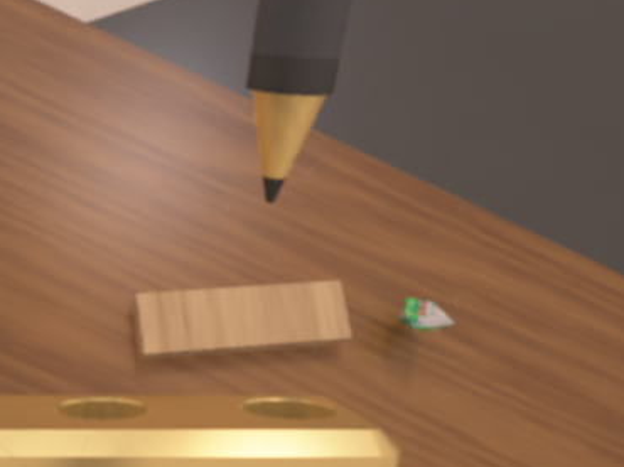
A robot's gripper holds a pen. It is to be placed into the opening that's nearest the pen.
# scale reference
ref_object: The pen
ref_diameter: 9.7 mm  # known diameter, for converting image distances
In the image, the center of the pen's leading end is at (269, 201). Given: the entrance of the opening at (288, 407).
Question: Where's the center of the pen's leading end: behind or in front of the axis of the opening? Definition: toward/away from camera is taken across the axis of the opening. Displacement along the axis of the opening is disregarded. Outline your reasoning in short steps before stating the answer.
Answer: Leading end at (269, 201), opening at (288, 407)
Gap along the axis ≈ 26.7 mm
Pushed straight in, it lands at (259, 414)
Its miss has a component of 8.3 px toward the viewer
Scale that way ≈ 1.63 px/mm
Offset = 8.3 / 1.63 = 5.1 mm
Answer: In front

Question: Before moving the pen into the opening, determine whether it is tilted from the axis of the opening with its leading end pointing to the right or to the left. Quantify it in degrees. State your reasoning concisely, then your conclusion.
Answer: Leading end at (269, 201)
10 mm back along its center line: (284, 114)
If it were straight, that would be at (273, 115)
The difference has a component of 11.3 px to the right
At about 8.87 px/mm, that's 11.3 / 8.87 = 1.3 mm
Its rear end leans asin(1.3 / 10) = 7° that way, so its leading end points to the left
Answer: 7° left

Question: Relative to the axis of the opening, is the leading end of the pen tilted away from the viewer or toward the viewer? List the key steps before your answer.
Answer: If it were straight, the pen would be seen about 95° from end-on
It's seen about 76° from end-on
Its rear end leans 95 - 76 = 19° toward the viewer, so its leading end points away from the viewer
Answer: Away
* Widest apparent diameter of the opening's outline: 96 px
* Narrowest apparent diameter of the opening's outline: 19 px
